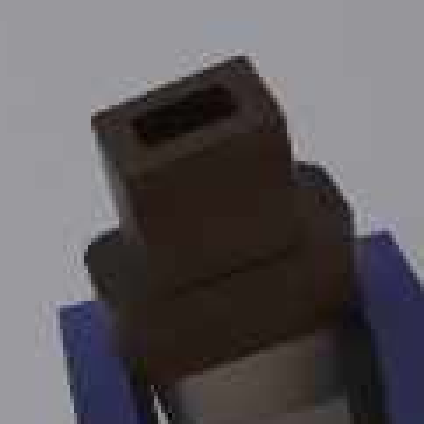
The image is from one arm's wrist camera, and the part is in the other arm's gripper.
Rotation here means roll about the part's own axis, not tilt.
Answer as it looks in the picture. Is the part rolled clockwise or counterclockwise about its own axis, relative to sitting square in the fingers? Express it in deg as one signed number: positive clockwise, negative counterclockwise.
-8
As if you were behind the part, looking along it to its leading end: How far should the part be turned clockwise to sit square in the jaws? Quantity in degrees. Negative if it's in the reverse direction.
-8
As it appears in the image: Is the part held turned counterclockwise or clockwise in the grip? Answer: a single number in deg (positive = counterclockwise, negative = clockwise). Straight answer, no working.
+8
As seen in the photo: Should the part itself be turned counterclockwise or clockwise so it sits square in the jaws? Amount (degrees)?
clockwise, 8°
